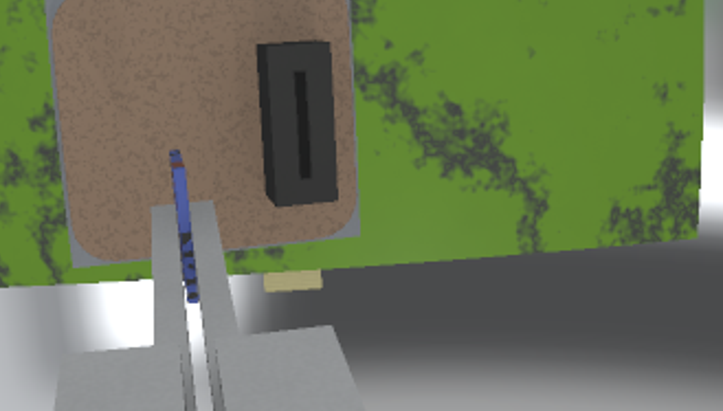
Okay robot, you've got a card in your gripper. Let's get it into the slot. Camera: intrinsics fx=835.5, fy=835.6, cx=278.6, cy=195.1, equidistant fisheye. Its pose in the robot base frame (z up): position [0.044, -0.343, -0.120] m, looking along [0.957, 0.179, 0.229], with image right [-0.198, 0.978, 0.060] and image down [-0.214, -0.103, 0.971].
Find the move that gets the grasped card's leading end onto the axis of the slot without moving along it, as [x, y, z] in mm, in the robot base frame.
[0.0, 29.7, -13.2]
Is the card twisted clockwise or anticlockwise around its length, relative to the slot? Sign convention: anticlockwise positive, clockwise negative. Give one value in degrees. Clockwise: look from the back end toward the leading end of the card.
1
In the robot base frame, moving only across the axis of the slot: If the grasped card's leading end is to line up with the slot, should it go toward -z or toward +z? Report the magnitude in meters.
-z, 0.0132 m
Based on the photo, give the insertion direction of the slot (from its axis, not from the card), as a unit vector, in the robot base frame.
[1.00, 0.00, 0.00]
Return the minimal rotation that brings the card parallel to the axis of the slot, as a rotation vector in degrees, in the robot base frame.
[0, 4, -3]
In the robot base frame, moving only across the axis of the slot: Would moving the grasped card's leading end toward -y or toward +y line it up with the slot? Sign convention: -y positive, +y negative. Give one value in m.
-0.0297
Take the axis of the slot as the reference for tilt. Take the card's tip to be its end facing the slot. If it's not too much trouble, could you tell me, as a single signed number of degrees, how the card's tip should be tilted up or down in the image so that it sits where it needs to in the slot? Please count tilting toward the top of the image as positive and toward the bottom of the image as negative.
+4°
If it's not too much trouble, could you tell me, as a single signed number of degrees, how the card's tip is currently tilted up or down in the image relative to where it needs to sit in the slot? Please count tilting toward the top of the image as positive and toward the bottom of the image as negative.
-4°
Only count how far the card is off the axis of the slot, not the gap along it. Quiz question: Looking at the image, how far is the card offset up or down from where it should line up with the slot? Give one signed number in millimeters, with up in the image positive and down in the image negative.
-15.0 mm
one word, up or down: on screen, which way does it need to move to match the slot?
up
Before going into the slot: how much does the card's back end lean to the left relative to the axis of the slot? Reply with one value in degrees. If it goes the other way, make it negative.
3
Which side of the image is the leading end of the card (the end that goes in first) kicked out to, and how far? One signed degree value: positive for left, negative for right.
-3°
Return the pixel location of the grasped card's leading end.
x=179, y=206
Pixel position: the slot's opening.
x=303, y=125
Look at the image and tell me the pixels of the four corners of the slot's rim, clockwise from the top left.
x=295, y=71, x=305, y=71, x=311, y=178, x=301, y=179
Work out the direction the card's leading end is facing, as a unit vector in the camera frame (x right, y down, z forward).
[-0.15, -0.15, 0.98]
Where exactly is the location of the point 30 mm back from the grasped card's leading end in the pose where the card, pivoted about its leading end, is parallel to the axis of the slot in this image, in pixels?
x=194, y=245
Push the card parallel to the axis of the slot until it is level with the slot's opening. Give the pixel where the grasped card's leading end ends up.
x=176, y=196
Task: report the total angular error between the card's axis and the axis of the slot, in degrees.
5°
